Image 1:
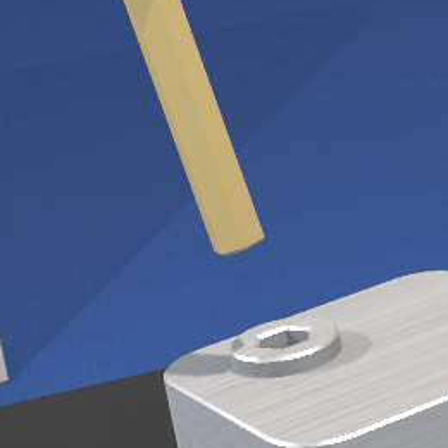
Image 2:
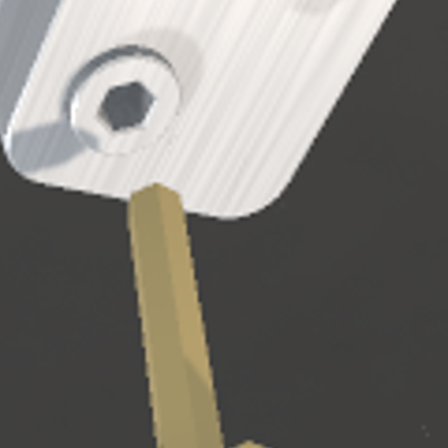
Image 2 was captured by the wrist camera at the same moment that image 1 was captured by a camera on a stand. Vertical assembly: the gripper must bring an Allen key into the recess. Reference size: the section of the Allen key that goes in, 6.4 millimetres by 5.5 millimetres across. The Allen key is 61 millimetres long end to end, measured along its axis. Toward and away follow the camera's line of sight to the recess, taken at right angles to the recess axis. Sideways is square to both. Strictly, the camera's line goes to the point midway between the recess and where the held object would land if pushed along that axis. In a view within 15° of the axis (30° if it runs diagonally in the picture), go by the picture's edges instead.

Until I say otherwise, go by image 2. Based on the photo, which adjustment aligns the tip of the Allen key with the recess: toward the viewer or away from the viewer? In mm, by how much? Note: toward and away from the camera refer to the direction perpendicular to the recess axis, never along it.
toward, 3.4 mm
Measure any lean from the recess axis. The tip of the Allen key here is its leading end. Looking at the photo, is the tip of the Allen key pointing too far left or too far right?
It's pointing too far right.
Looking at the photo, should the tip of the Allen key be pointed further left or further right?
It should be pointed further left.
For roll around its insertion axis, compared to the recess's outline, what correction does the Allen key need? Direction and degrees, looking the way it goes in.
Clockwise 20°
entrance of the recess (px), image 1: [283, 337]
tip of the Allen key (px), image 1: [240, 247]
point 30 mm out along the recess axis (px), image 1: [238, 98]
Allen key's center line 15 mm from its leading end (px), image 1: [197, 127]
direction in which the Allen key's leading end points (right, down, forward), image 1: [0.30, 0.92, 0.24]
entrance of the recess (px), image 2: [127, 108]
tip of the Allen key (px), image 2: [153, 202]
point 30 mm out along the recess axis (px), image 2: [206, 269]
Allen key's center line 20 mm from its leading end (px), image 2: [171, 324]
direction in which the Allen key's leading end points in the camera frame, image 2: [0.00, -0.74, 0.67]
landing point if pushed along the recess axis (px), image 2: [122, 137]
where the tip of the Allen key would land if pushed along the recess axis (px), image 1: [260, 349]
